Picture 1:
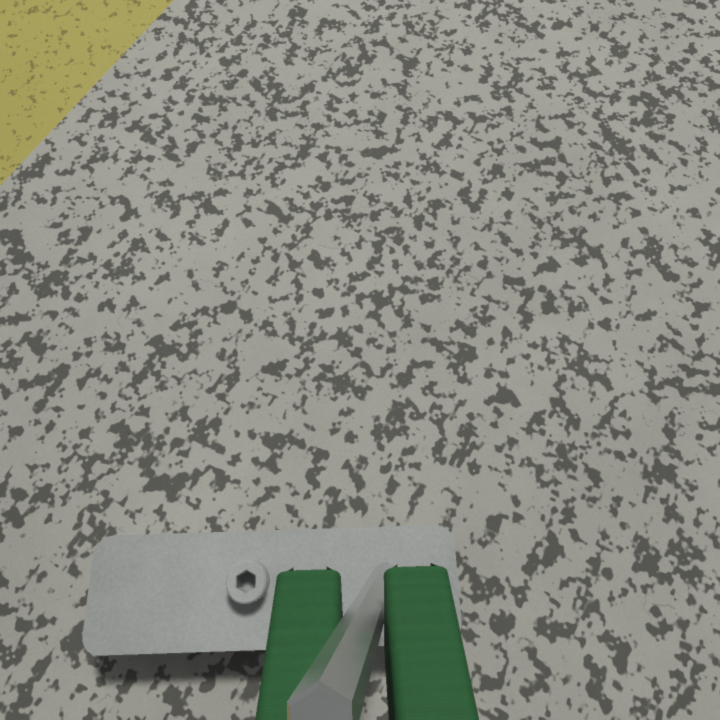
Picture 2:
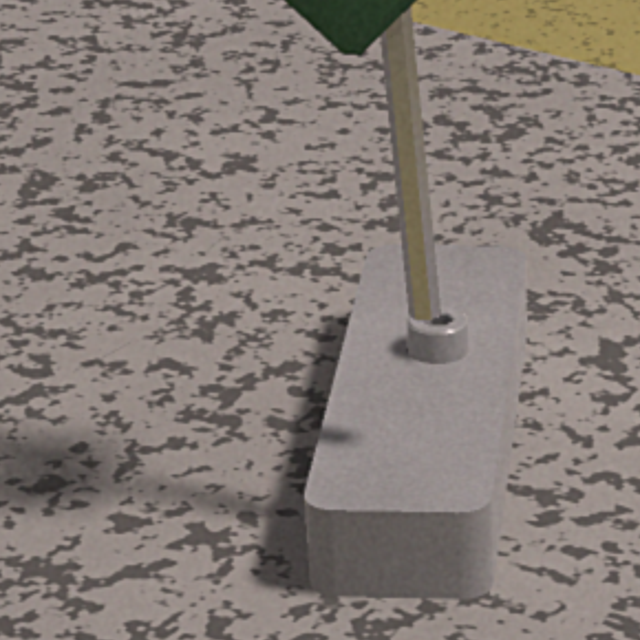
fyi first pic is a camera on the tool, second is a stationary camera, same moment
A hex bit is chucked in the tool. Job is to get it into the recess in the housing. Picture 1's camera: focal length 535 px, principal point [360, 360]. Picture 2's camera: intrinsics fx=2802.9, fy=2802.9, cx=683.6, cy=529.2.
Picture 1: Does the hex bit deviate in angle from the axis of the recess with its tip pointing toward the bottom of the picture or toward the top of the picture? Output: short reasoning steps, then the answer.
Tip at [385, 572]
50 mm back along its center line: [365, 618]
If it were straight, that would be at [402, 584]
The difference has a component of 34.0 px toward the bottom of the picture
At about 8.92 px/mm, that's 34.0 / 8.92 = 3.8 mm
Its back end leans asin(3.8 / 50) = 4° that way, so its tip points toward the top of the picture
So: Up
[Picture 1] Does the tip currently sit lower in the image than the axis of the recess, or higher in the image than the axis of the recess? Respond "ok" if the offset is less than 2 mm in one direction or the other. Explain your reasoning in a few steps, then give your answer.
Tip at [385, 572], recess at [245, 582]
Gap along the axis ≈ 16.4 mm
Pushed straight in, it lands at [382, 570]
Its miss has a component of 11.6 px toward the top of the picture
Scale that way ≈ 4.51 px/mm
Offset = 11.6 / 4.51 = 2.6 mm
So: Higher
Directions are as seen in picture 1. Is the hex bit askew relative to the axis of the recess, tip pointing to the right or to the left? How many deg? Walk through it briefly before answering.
Tip at [385, 572]
50 mm back along its center line: [365, 618]
If it were straight, that would be at [402, 584]
The difference has a component of 37.2 px to the left
At about 8.15 px/mm, that's 37.2 / 8.15 = 4.6 mm
Its back end leans asin(4.6 / 50) = 5° that way, so its tip points to the right
So: 5° right
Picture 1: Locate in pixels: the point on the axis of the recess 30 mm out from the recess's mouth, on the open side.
[212, 589]
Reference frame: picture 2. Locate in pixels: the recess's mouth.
[437, 318]
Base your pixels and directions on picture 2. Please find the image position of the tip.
[425, 316]
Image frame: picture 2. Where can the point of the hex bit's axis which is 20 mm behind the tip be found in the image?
[412, 185]
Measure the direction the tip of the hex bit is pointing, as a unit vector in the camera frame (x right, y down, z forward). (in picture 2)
[0.06, 0.91, 0.42]
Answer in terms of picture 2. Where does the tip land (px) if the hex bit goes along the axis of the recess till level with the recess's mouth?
[428, 416]
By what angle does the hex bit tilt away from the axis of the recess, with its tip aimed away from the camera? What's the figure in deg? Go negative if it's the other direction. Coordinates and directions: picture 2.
-6
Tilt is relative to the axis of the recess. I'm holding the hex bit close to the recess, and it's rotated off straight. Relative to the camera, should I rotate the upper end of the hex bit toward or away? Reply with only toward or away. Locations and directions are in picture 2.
toward
